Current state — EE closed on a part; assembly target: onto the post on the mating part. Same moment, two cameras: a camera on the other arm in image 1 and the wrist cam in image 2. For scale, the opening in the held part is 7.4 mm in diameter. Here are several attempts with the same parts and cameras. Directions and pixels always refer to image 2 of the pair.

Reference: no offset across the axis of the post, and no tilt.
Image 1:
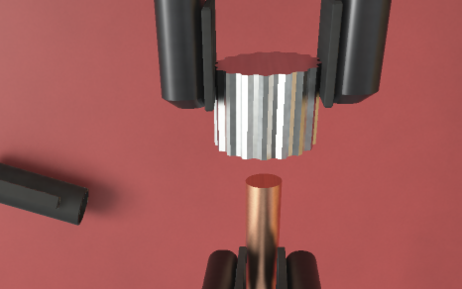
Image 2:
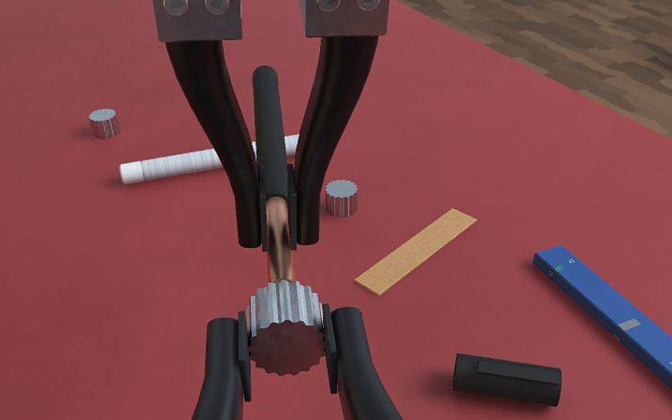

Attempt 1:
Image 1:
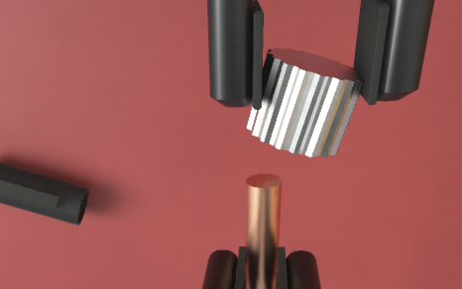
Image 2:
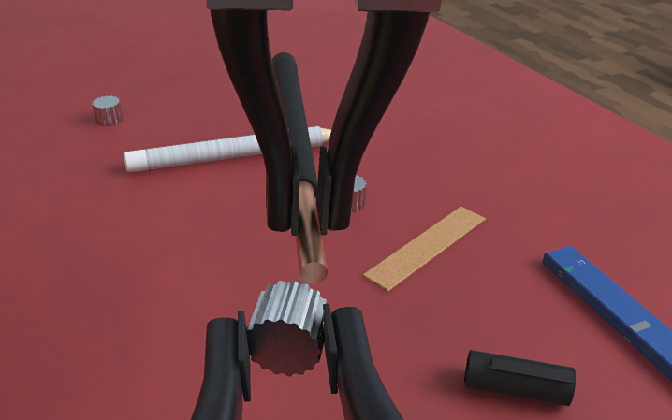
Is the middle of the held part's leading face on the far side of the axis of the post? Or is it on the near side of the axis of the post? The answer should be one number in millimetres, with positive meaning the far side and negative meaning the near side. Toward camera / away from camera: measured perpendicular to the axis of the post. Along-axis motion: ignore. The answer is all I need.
5.4
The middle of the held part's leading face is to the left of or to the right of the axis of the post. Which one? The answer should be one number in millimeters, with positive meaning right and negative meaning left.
-6.1
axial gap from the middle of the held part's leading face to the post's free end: 6.5 mm

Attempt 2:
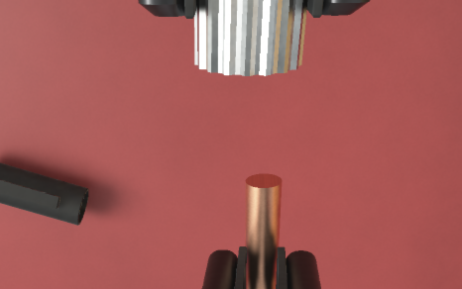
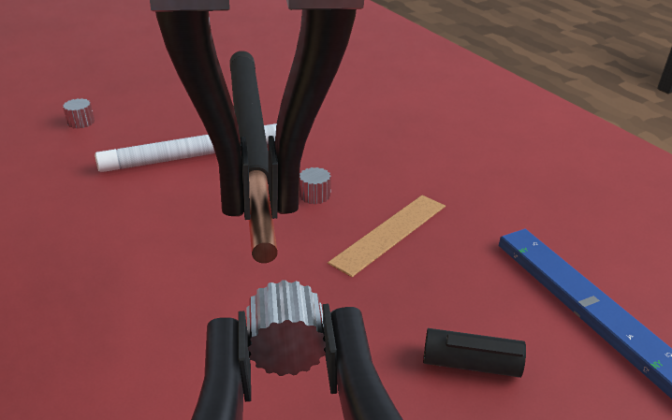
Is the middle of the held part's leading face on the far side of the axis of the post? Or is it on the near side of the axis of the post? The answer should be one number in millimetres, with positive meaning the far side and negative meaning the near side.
1.9
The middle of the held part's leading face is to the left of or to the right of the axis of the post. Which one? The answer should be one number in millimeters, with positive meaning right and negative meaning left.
3.2
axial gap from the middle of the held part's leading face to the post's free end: 21.4 mm

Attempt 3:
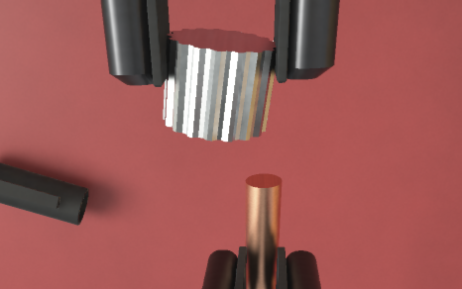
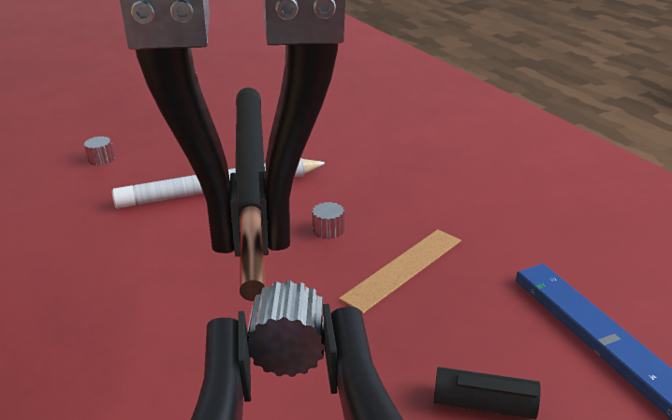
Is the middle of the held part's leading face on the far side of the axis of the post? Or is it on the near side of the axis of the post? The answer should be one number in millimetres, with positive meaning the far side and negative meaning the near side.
-2.5
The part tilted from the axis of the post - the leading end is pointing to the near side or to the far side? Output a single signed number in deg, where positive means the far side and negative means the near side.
0
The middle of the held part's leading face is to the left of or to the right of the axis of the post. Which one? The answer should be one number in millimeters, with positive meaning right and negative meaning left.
9.2
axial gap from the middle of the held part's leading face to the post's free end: 12.3 mm

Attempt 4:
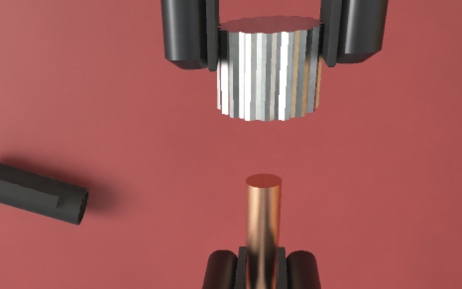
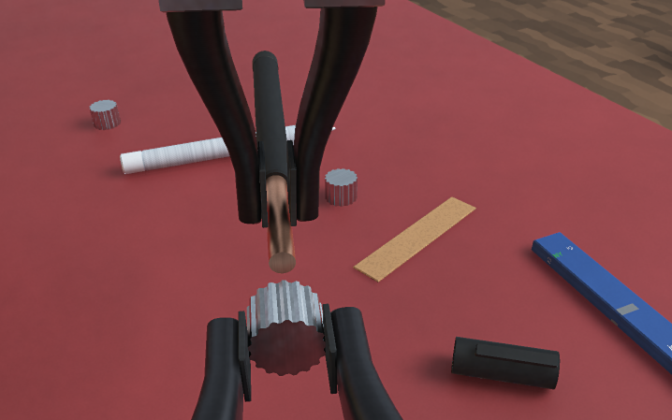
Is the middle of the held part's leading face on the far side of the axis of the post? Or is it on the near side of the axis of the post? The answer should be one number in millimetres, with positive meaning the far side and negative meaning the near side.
4.2
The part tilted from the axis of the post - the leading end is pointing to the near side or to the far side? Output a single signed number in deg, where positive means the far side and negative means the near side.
0
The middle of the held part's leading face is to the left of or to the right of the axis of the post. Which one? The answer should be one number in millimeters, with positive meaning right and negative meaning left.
-0.5
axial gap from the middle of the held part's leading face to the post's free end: 13.2 mm
